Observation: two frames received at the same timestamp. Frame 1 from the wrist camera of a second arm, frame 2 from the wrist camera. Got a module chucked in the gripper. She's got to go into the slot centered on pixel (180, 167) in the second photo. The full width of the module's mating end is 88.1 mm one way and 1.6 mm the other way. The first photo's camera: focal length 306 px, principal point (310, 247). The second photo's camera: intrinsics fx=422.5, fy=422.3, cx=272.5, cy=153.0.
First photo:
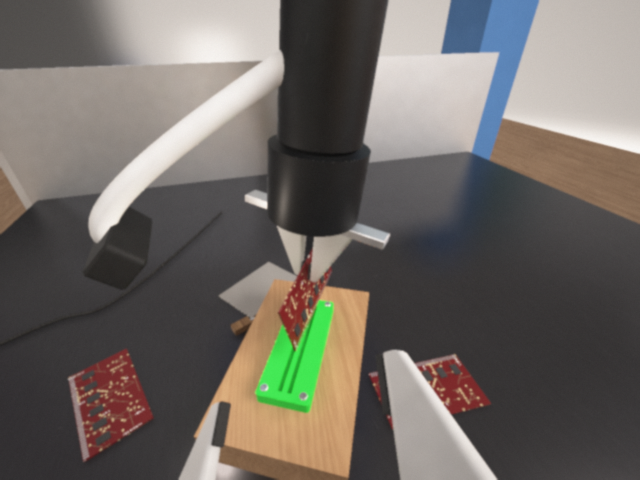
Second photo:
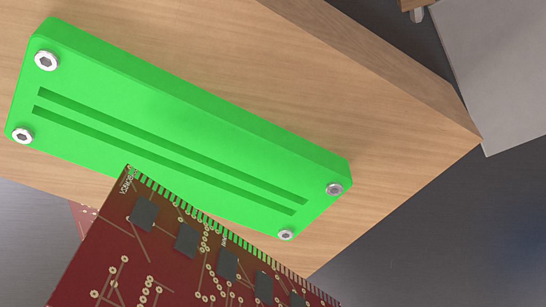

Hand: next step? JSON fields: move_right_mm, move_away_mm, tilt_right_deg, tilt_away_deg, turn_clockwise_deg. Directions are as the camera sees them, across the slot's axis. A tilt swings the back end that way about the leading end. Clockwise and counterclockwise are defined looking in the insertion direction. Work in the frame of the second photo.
{"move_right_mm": -23.0, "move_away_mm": -13.6, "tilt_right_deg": 4, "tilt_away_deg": 11, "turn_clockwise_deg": -9}
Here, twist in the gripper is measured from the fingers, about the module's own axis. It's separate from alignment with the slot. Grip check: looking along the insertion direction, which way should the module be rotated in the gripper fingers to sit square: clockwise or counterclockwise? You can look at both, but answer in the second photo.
Clockwise
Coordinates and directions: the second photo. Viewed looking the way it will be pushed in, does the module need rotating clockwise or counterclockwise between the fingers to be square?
clockwise
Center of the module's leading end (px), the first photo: (315, 307)
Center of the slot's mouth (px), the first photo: (304, 343)
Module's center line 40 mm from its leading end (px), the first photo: (305, 275)
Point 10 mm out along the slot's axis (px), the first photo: (304, 335)
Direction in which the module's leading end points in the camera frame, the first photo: [0.20, 0.75, 0.63]
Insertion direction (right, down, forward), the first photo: [0.02, 0.83, 0.56]
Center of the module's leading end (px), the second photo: (243, 241)
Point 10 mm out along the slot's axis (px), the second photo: (175, 190)
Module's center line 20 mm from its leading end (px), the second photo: (238, 290)
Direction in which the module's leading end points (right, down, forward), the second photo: [0.01, -0.52, 0.86]
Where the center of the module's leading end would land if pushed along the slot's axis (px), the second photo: (245, 201)
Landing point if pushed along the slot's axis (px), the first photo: (315, 320)
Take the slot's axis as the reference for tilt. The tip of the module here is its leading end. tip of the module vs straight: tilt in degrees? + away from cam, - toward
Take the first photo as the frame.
+5.4°
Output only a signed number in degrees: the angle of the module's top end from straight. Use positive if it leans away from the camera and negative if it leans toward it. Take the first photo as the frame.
-5.4
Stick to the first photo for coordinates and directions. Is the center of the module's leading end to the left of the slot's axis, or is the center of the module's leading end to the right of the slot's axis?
Right
